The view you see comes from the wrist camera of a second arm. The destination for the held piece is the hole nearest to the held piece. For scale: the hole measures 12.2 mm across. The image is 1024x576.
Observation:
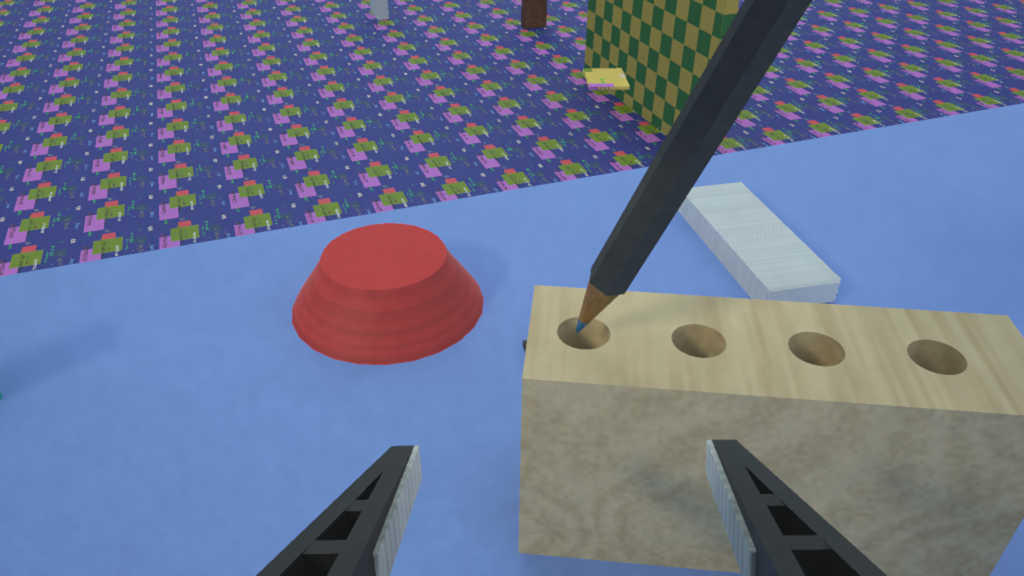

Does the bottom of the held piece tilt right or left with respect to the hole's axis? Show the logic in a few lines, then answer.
Bottom at (577, 331)
50 mm back along its center line: (680, 160)
If it were straight, that would be at (592, 120)
The difference has a component of 89.7 px right
At about 5.5 px/mm, that's 89.7 / 5.5 = 16.3 mm
Its top leans asin(16.3 / 50) = 19° that way, so its bottom points left
So: Left
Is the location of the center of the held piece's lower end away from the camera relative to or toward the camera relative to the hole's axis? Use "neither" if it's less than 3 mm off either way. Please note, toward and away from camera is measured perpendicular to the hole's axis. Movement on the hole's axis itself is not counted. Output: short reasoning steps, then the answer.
Bottom at (577, 331), hole at (583, 332)
Gap along the axis ≈ 1.9 mm
Pushed straight in, it lands at (576, 337)
Its miss has a component of 5.7 px toward the camera
Scale that way ≈ 2.73 px/mm
Offset = 5.7 / 2.73 = 2.1 mm
So: neither
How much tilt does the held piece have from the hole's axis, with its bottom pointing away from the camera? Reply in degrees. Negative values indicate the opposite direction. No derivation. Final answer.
10
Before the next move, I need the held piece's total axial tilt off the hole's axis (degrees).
21 degrees
